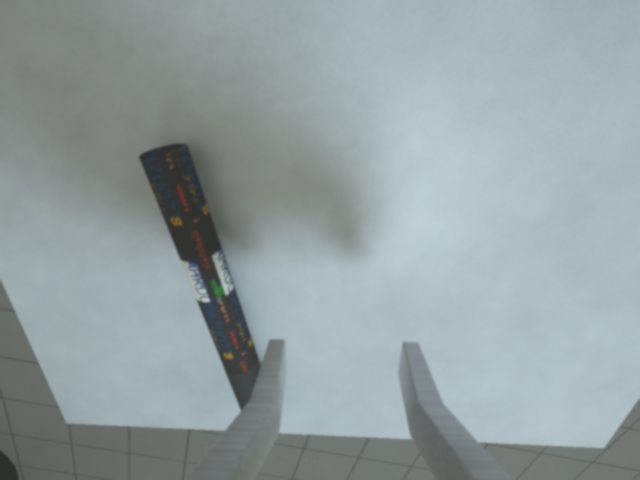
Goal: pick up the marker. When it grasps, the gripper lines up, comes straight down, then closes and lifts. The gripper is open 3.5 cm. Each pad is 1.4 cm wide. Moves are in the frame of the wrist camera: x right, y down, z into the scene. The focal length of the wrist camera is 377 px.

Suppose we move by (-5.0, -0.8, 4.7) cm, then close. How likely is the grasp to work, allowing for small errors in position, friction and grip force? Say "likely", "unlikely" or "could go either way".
likely

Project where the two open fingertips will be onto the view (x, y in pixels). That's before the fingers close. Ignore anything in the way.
(179, 303) and (260, 305)
